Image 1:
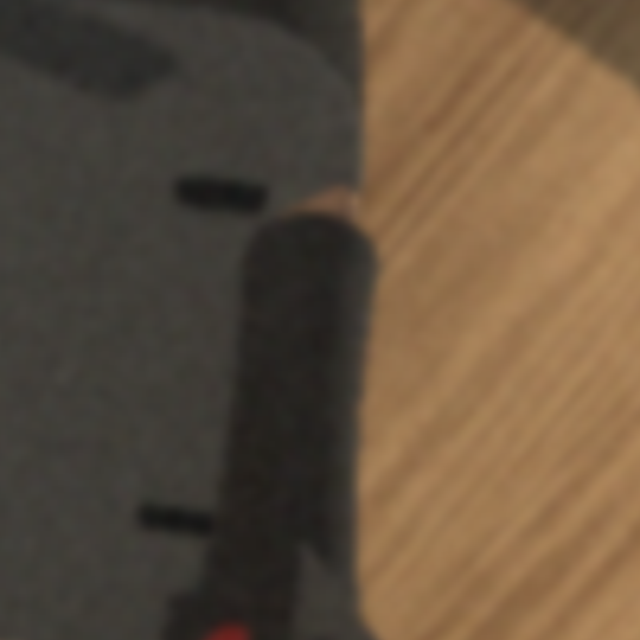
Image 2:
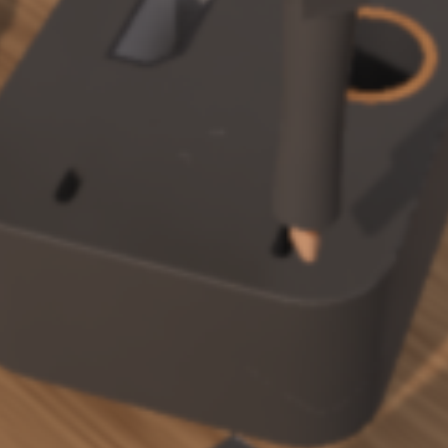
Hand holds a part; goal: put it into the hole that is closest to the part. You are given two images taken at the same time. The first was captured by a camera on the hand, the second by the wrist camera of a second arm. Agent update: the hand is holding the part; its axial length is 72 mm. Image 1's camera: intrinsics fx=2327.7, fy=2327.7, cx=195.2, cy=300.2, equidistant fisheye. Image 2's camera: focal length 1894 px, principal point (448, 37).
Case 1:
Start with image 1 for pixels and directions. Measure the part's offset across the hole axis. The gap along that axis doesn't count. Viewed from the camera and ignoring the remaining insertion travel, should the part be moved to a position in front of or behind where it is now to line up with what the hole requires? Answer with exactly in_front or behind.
behind

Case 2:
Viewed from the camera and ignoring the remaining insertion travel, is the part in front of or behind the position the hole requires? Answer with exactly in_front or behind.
in_front

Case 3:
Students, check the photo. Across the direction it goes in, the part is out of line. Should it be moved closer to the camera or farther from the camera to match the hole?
Farther

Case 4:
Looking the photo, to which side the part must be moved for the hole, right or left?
Left

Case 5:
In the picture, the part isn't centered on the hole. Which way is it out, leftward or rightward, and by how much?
Rightward, 6.0 mm

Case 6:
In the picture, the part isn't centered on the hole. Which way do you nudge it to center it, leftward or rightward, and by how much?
Leftward, 6.0 mm

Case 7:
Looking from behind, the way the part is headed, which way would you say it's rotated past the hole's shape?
Counterclockwise.

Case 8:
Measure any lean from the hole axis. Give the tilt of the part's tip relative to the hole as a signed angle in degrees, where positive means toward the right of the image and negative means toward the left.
+2°

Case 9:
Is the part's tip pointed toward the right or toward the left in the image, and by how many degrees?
Toward the right, 2°

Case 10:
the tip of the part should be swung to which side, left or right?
left
